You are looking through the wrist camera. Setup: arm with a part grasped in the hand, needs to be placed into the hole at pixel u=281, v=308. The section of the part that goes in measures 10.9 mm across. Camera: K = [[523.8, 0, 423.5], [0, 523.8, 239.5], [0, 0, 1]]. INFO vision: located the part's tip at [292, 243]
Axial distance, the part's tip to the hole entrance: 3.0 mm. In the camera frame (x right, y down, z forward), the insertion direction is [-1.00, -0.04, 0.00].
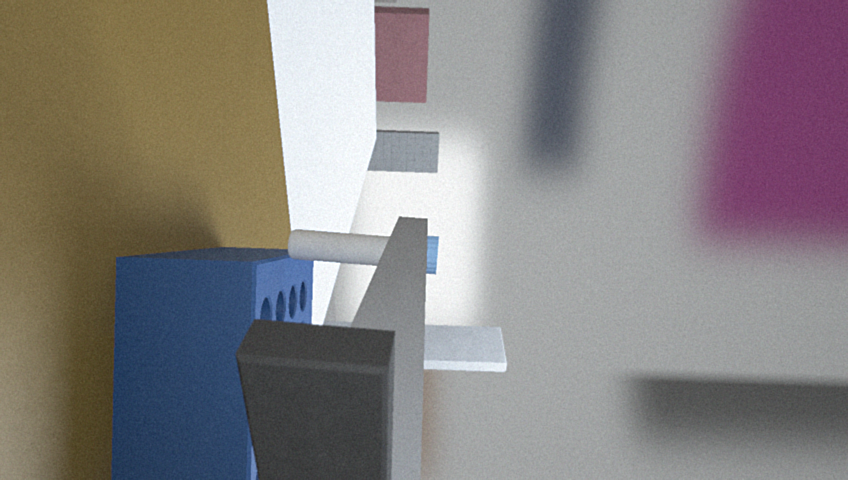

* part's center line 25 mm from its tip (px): [361, 249]
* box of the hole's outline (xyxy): [276, 290, 285, 325]
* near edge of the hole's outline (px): [276, 309]
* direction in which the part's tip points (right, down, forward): [-1.00, -0.08, 0.04]
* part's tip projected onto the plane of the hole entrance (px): [283, 243]
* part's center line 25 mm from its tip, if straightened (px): [362, 246]

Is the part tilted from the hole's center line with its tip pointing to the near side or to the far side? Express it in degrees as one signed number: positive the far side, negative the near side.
+2

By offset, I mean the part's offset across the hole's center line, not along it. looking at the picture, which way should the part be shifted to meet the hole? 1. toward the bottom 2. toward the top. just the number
1

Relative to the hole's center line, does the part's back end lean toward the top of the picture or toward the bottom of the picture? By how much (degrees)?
3° down
